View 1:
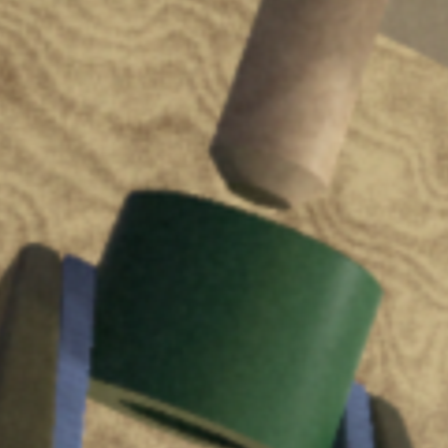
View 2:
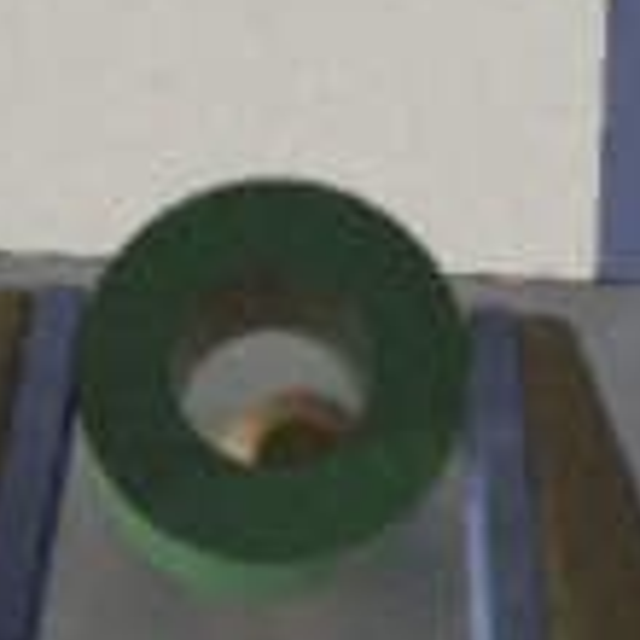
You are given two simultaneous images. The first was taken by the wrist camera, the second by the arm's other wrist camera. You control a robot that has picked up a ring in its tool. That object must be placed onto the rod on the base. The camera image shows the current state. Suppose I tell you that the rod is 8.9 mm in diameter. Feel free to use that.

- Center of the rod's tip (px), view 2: (296,463)
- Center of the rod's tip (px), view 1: (258,196)
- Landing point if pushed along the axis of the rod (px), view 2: (271,428)
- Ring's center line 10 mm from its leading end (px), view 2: (273,382)
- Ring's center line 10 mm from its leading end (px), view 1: (204,375)
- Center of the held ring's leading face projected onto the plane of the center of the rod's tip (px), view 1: (265,207)
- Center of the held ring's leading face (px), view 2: (270,421)
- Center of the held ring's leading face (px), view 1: (253,243)
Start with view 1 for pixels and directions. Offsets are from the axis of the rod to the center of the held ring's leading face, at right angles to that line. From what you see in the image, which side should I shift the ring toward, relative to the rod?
The left
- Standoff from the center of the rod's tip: 2.8 mm
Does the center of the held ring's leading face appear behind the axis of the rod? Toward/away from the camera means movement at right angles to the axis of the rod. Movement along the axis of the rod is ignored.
Yes
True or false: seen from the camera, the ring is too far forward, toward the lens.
False
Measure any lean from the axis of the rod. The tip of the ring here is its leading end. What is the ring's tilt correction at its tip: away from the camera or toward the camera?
The tip needs 2° away from the camera.
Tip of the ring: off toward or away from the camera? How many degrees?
Toward, 2°
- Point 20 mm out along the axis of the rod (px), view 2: (295,406)
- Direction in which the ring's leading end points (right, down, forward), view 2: [-0.09, 0.33, 0.94]
